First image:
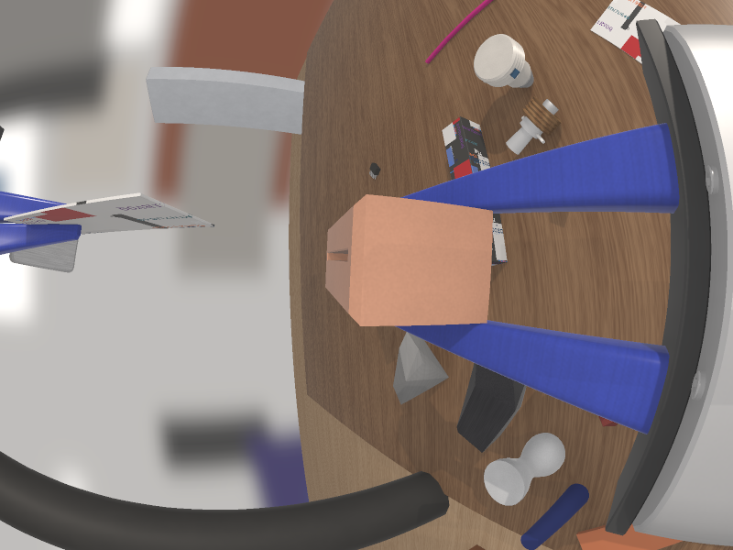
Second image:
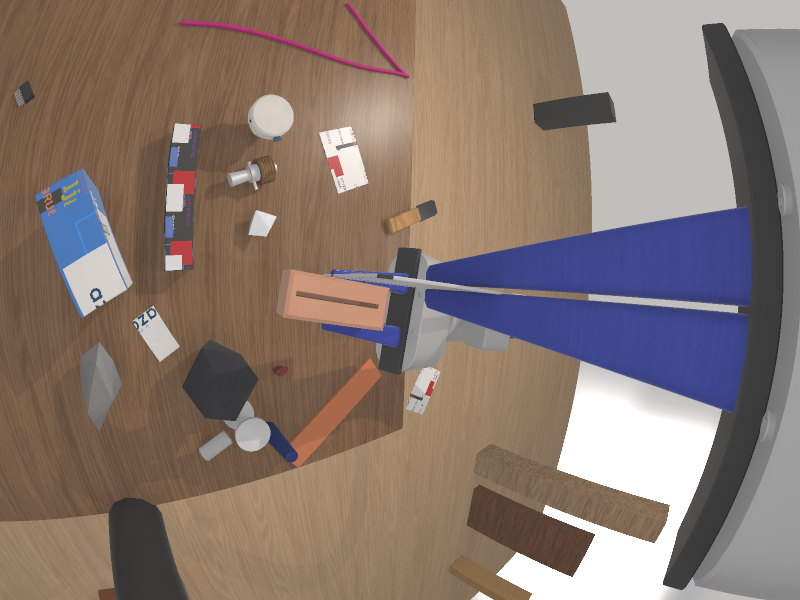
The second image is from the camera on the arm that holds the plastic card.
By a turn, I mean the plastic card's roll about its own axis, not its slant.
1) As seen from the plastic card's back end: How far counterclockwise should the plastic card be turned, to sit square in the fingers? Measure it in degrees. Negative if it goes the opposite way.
+3.9
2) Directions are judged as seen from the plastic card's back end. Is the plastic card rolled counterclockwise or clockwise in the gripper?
Clockwise
